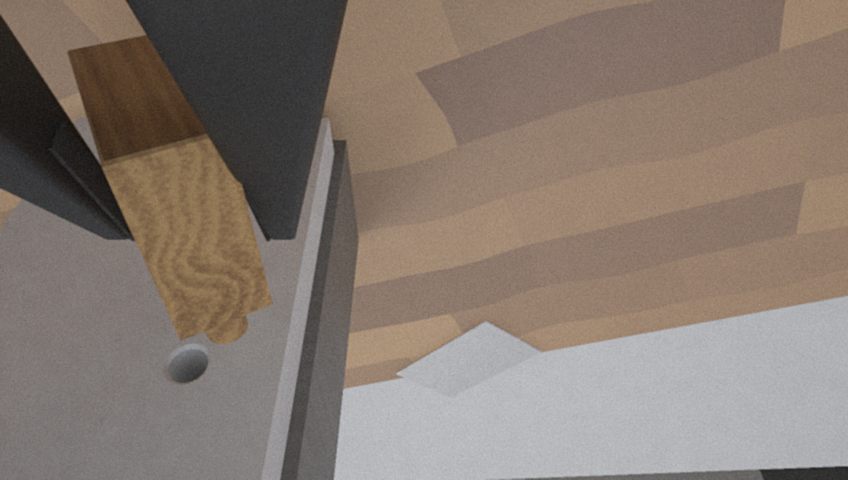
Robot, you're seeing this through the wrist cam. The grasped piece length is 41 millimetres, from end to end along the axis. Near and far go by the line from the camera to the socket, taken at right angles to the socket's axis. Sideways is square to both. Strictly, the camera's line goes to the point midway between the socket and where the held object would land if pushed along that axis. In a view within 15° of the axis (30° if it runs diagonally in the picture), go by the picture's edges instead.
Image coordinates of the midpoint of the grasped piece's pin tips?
(214, 298)

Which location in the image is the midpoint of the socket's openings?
(199, 325)

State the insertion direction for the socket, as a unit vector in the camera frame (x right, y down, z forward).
[0.00, 0.67, 0.74]

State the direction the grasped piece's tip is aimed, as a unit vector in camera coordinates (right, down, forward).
[0.00, 0.74, 0.67]

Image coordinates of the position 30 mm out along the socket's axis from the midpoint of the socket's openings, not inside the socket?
(142, 216)

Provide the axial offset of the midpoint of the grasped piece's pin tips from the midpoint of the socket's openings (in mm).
11.0

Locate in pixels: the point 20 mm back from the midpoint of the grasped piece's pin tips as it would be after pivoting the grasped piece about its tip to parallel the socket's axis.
(178, 219)

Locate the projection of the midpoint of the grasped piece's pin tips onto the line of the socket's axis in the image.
(181, 291)

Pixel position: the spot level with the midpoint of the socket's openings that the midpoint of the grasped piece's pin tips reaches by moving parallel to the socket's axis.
(230, 333)

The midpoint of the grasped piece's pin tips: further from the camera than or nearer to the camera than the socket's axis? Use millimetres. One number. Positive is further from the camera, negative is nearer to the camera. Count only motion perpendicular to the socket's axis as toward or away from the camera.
-4.9

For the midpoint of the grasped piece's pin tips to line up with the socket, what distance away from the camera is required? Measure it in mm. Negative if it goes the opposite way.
4.9

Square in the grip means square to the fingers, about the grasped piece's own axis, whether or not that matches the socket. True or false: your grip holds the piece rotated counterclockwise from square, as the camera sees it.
True

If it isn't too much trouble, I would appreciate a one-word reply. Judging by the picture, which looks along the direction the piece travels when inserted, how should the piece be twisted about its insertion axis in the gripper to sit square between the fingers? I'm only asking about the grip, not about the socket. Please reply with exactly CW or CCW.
CW

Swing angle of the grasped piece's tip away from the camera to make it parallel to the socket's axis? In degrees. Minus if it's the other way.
5

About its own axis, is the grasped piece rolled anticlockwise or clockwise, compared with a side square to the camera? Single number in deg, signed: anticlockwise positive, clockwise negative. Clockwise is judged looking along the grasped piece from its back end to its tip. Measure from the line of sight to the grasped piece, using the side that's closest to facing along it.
2

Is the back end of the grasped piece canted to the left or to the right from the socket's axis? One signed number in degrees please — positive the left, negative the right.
-3

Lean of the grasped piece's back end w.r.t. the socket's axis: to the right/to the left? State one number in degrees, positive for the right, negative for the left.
3

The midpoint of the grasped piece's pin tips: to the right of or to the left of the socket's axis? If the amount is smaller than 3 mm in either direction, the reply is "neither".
right

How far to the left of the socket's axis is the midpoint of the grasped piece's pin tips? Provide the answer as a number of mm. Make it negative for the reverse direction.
-4.4

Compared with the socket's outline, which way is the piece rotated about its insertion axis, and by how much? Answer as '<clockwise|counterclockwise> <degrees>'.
counterclockwise 31

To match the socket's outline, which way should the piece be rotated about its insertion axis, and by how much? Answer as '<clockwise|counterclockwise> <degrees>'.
clockwise 31
